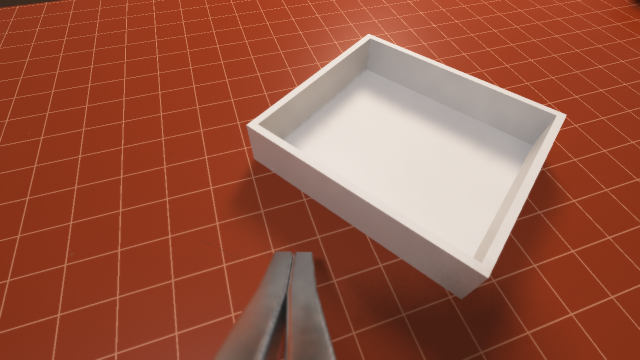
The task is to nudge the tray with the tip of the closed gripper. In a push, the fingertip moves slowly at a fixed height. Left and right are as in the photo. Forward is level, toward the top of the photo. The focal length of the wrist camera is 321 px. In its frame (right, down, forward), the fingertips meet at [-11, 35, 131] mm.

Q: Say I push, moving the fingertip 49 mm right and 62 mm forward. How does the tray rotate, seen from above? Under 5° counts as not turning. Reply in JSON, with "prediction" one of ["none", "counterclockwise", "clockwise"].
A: {"prediction": "none"}
